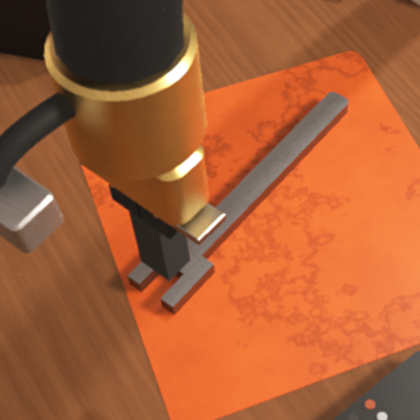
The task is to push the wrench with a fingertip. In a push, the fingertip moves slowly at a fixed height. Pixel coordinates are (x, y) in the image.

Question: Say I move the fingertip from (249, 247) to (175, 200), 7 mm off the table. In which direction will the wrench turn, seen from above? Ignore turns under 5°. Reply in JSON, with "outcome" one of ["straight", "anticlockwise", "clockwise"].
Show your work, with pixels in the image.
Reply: In the image, it goes mostly left.
The center of mass is at (244, 199).
The push's line passes below the center of mass.
Pushing left, below the center of mass, turns it clockwise.
Answer: {"outcome": "clockwise"}
